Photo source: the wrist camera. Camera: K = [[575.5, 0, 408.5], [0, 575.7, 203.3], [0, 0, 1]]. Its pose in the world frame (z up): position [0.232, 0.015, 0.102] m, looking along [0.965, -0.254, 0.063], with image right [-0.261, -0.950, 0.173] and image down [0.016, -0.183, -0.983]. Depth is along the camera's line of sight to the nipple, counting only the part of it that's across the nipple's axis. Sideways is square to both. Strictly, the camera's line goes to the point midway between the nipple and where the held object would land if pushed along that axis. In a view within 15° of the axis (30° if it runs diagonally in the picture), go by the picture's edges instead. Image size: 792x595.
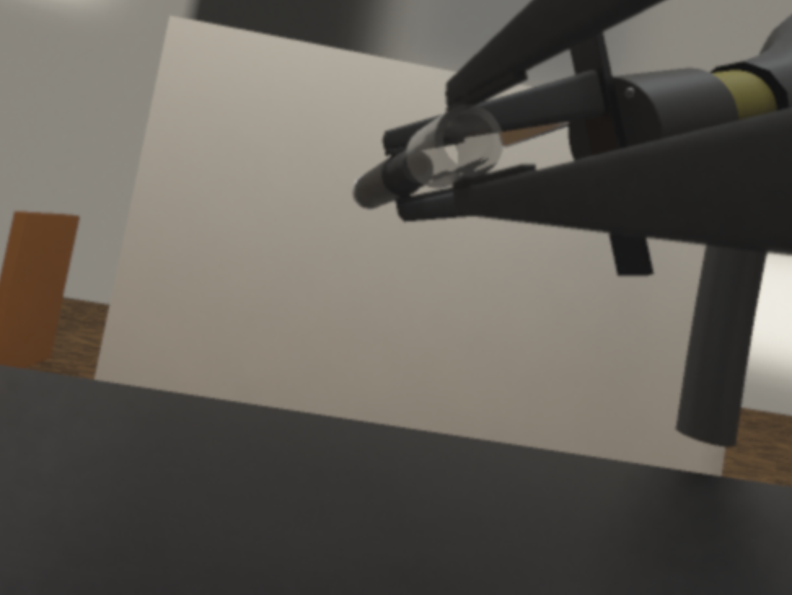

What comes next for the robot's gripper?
It's lined up and straight, so slide it straight on.

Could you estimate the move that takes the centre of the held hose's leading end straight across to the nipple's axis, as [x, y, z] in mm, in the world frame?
[0.0, 0.0, 0.0]

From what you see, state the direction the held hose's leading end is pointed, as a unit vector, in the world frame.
[1.00, 0.00, -0.07]

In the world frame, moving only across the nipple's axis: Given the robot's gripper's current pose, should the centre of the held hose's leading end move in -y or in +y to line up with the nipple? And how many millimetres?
0.0 mm

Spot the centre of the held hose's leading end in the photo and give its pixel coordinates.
(436, 157)

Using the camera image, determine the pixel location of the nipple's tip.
(418, 166)

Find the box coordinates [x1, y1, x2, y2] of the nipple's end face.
[402, 150, 433, 182]

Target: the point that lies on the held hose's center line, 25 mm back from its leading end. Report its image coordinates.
(465, 142)

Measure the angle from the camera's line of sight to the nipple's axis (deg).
19°

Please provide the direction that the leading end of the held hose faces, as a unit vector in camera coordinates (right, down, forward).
[-0.27, 0.08, 0.96]

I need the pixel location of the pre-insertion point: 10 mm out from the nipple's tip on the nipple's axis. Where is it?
(426, 162)

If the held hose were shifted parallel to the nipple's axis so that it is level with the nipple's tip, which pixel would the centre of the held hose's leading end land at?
(418, 166)
